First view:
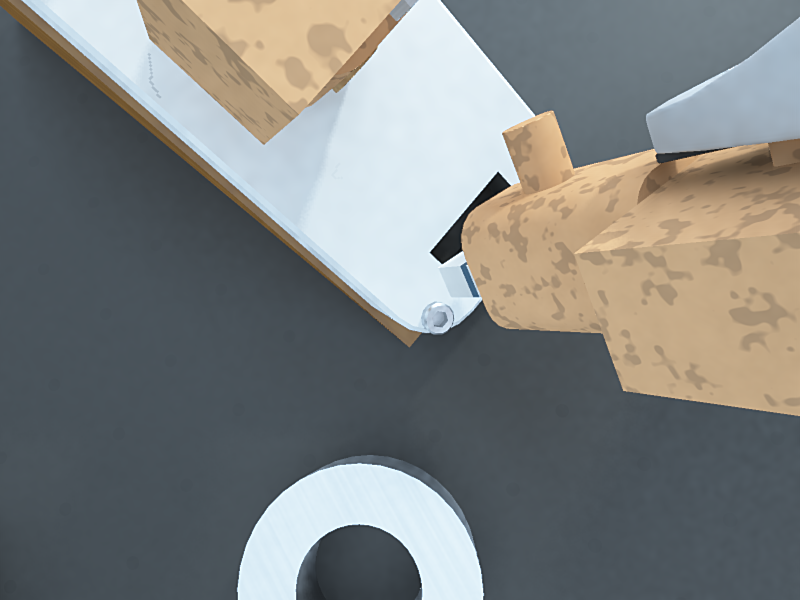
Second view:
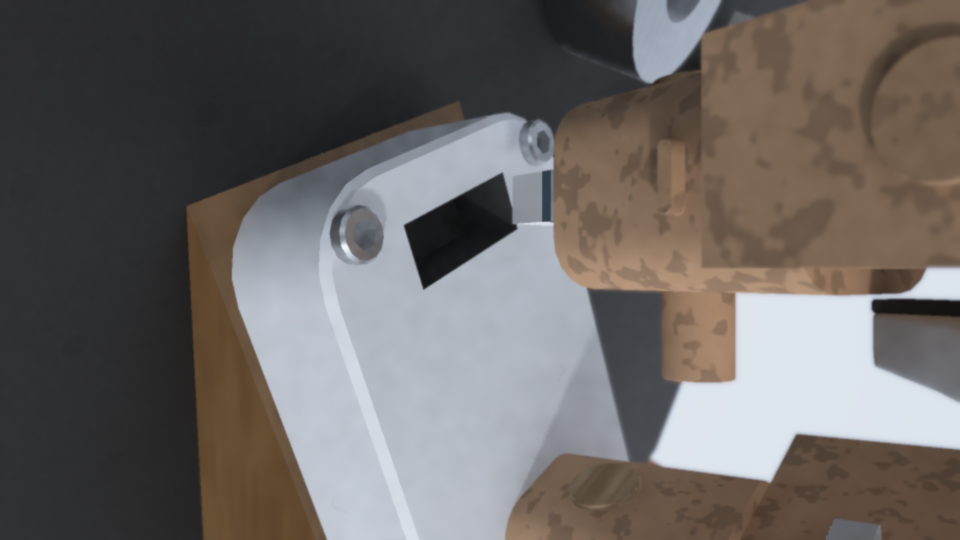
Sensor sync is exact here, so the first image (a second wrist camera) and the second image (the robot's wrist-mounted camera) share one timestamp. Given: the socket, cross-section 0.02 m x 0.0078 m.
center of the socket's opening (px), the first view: [477, 225]
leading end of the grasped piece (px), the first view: [478, 258]
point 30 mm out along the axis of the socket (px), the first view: [576, 235]
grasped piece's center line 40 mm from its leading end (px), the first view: [722, 233]
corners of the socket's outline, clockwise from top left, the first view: [498, 171], [524, 200], [457, 279], [429, 252]
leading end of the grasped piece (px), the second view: [568, 204]
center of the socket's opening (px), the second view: [465, 227]
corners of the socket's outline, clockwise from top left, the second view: [403, 225], [502, 171], [517, 229], [423, 290]
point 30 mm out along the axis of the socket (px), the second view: [703, 207]
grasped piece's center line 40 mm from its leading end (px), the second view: [906, 168]
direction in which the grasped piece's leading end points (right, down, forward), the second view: [-0.55, 0.00, 0.83]
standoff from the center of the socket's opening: 10.5 mm
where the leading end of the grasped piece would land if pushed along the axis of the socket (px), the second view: [498, 211]
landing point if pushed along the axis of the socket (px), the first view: [452, 252]
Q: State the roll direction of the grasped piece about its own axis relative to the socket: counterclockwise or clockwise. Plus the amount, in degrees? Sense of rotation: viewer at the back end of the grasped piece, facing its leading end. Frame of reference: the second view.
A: clockwise, 23°
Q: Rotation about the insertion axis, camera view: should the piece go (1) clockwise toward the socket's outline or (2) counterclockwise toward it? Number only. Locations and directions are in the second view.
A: 2
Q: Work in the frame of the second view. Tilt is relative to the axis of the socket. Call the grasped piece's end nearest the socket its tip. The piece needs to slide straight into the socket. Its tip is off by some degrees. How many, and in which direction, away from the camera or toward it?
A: 18 degrees, away from the camera.
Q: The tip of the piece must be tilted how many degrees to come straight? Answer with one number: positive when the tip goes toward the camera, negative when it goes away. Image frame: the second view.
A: +18°
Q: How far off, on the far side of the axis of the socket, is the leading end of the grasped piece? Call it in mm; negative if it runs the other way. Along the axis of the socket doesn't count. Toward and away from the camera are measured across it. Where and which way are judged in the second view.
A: 6.8
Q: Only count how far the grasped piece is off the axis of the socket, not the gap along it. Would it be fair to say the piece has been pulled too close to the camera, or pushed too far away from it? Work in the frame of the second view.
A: pushed
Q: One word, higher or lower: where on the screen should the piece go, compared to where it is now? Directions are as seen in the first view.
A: higher
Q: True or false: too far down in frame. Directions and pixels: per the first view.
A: True
